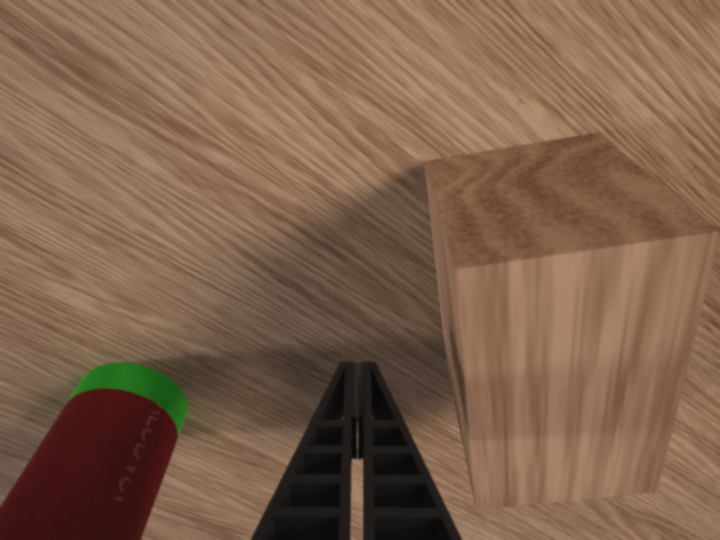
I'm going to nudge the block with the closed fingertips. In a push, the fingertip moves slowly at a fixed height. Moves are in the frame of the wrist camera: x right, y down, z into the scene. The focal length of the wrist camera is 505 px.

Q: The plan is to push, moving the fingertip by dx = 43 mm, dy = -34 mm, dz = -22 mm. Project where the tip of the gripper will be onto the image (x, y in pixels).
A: (525, 269)

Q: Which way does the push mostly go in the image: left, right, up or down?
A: right

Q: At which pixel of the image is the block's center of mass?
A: (536, 321)

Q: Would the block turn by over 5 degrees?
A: Yes.
